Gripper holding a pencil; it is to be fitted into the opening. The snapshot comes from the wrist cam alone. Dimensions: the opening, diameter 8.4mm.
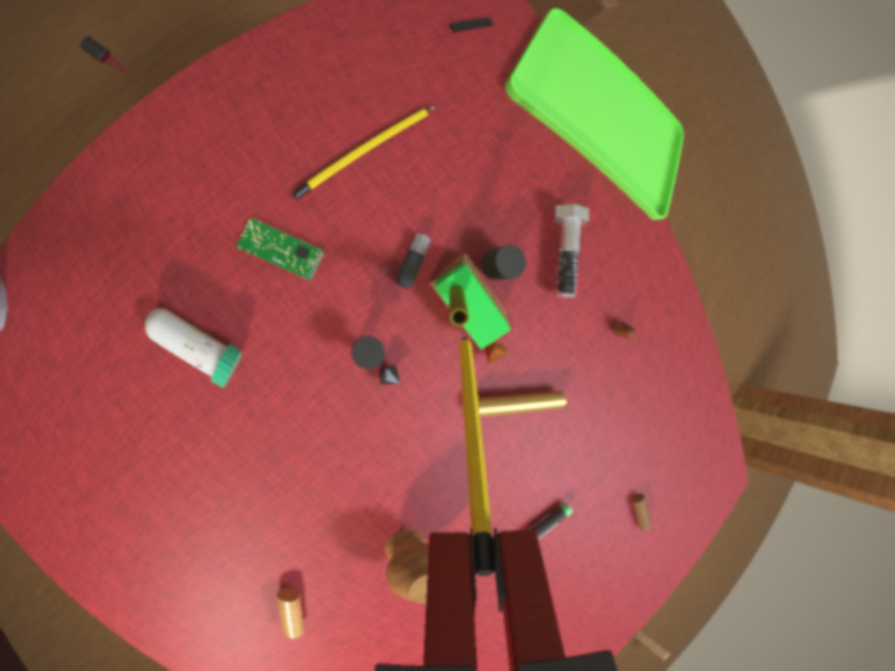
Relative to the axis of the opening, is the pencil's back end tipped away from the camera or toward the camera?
Away
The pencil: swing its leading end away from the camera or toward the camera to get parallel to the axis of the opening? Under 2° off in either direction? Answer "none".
Away
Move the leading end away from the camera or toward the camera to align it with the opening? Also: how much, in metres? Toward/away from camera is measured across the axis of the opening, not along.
Toward, 0.0092 m
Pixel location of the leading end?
[464, 335]
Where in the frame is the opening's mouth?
[459, 317]
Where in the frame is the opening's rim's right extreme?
[466, 316]
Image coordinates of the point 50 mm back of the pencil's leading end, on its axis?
[469, 388]
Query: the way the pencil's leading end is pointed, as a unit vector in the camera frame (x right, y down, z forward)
[-0.01, -0.52, 0.86]
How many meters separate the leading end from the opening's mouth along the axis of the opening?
Unclear at this size: about 0.0010 to 0.0250 m. A closer look would help.
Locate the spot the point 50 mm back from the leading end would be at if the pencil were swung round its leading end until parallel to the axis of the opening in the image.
[468, 373]
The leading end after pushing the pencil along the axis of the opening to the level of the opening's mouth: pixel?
[463, 331]
